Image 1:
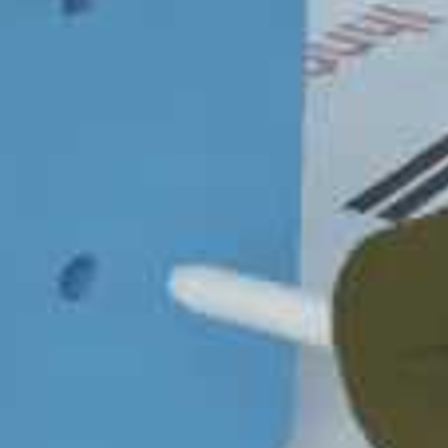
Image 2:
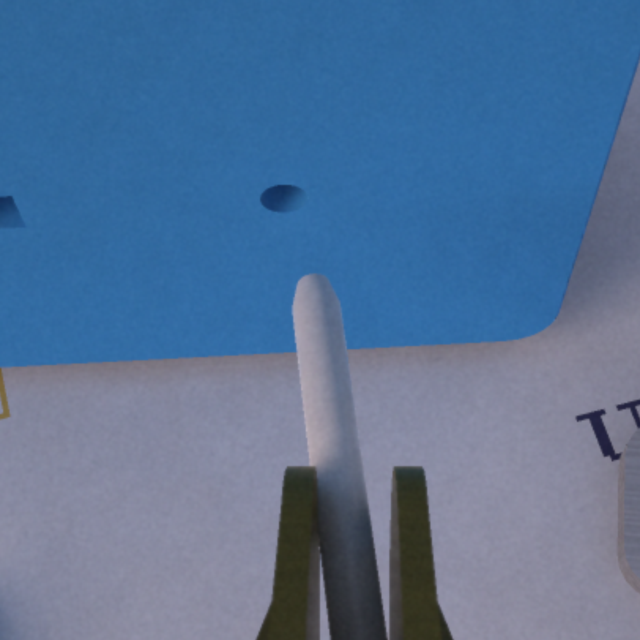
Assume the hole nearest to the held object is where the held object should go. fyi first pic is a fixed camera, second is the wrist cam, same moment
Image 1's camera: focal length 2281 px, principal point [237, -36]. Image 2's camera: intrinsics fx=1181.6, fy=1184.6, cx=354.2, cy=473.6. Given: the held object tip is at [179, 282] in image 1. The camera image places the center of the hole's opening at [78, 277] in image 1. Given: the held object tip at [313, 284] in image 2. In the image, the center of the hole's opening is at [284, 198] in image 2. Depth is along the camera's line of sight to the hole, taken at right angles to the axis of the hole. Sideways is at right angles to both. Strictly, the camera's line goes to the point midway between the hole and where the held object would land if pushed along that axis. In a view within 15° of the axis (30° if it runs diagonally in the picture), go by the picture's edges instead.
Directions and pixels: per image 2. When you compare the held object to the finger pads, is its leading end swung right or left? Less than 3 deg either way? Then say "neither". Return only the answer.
Left
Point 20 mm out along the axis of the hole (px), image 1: [229, 353]
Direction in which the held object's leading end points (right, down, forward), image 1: [-0.75, -0.10, 0.66]
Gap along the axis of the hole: 11 mm
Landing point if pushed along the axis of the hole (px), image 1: [98, 243]
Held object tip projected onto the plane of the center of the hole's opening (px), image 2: [308, 180]
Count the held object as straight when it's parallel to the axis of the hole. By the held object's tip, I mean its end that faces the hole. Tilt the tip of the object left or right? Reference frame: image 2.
Right
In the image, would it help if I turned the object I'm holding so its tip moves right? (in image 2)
Yes
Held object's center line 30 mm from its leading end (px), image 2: [352, 590]
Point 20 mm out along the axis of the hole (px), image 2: [291, 388]
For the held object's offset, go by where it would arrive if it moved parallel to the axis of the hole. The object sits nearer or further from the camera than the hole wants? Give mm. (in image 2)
Nearer, 3 mm.
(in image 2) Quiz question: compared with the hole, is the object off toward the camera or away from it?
Toward it
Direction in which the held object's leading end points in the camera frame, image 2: [-0.12, -0.87, 0.48]
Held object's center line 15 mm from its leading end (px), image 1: [307, 316]
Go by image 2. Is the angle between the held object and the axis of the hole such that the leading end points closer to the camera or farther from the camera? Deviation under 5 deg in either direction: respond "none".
Farther
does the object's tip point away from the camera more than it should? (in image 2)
yes
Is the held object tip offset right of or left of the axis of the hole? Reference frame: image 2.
Right
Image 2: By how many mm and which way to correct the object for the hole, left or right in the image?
2 mm left
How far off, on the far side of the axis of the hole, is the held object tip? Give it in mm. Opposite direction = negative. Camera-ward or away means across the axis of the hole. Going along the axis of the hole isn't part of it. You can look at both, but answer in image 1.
0
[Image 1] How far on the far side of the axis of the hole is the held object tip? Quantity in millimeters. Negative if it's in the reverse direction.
0
